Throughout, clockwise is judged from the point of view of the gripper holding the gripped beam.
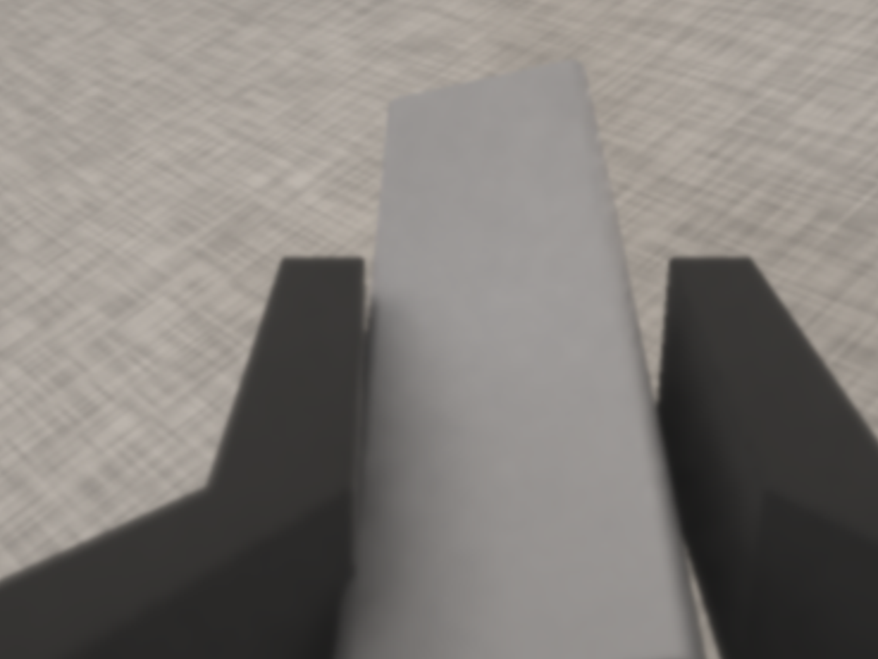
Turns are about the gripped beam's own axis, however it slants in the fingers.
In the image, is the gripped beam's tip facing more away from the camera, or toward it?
Away

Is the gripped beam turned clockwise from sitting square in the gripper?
No
